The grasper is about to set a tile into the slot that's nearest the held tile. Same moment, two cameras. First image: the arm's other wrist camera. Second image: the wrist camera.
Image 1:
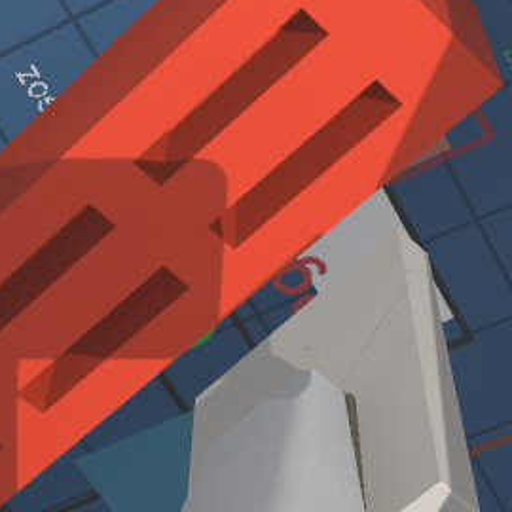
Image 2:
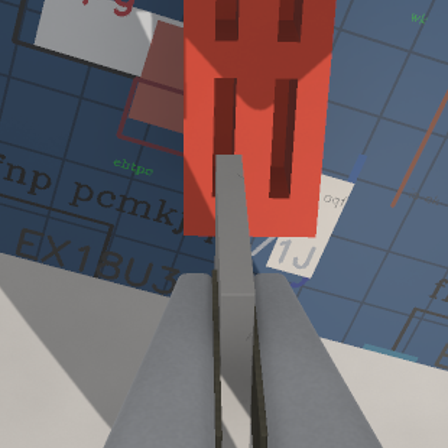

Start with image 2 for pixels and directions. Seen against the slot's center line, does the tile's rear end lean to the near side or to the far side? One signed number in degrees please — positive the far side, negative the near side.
1
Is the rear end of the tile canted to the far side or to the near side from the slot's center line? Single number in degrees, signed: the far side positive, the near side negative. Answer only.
1
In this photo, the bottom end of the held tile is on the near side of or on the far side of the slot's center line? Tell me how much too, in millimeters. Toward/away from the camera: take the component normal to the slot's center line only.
0.0 mm
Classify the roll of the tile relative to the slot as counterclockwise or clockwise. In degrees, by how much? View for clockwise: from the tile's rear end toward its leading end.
Counterclockwise, 1°
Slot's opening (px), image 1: x=302, y=167
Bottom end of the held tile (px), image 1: x=308, y=327
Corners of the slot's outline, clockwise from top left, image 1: x=207, y=226, x=376, y=79, x=403, y=104, x=234, y=249
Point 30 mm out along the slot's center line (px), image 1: x=306, y=266
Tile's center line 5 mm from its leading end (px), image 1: x=309, y=349
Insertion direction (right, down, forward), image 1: [0.01, -0.45, 0.89]
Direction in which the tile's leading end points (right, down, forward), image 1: [0.00, -0.44, 0.90]
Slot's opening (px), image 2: x=223, y=140
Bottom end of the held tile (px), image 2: x=227, y=225
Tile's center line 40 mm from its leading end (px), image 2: x=233, y=344
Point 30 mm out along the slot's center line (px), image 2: x=226, y=193
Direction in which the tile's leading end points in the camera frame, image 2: [0.00, -0.44, 0.90]
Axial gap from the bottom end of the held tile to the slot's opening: 44.9 mm
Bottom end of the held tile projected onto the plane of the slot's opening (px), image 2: x=223, y=139
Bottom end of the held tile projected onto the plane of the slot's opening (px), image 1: x=302, y=167
